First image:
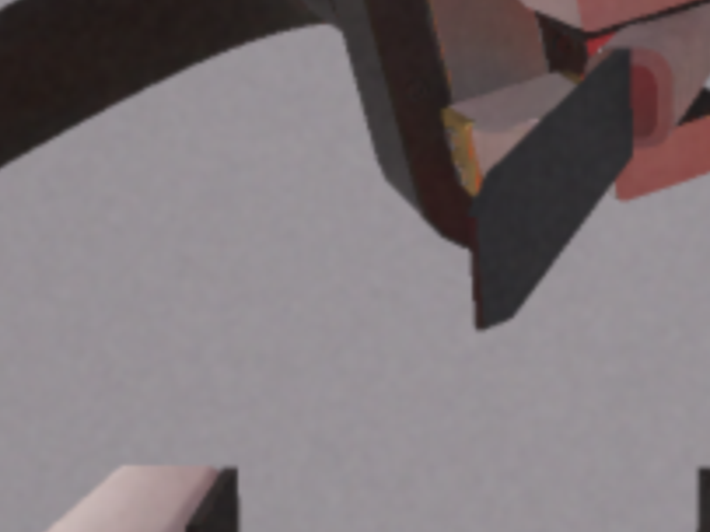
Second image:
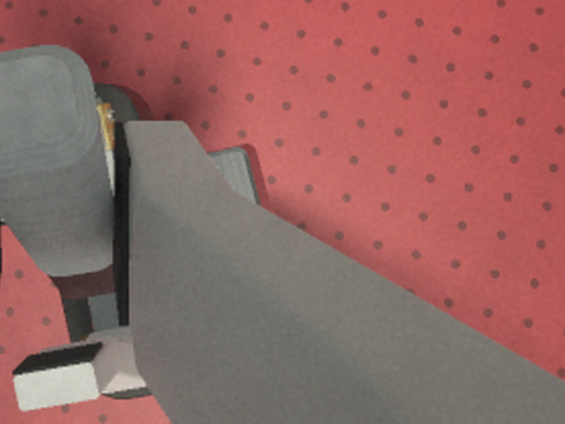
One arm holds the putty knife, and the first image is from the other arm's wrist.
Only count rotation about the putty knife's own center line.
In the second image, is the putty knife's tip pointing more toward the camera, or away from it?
away
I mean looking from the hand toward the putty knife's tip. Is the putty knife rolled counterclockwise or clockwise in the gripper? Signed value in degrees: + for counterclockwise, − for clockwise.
+8
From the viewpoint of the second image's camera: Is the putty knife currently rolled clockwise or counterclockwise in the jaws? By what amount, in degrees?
counterclockwise, 8°
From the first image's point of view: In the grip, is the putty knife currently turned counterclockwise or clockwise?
clockwise
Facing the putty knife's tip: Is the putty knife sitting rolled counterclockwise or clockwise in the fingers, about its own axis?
clockwise
